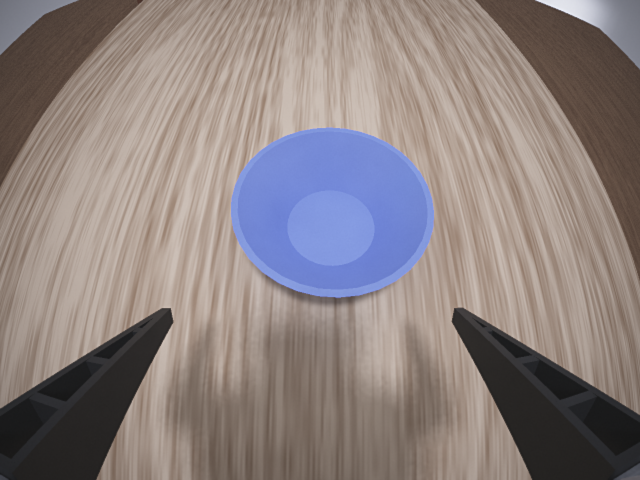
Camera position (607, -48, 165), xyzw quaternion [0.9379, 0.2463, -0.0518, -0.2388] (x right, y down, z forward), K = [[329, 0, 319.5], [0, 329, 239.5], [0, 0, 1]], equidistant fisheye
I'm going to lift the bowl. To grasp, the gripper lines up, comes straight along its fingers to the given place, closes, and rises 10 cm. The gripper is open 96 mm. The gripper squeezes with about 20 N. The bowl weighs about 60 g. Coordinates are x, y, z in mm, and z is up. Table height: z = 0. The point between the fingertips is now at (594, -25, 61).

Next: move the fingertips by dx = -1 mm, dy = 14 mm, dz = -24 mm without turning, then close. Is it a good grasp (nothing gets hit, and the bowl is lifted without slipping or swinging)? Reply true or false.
false
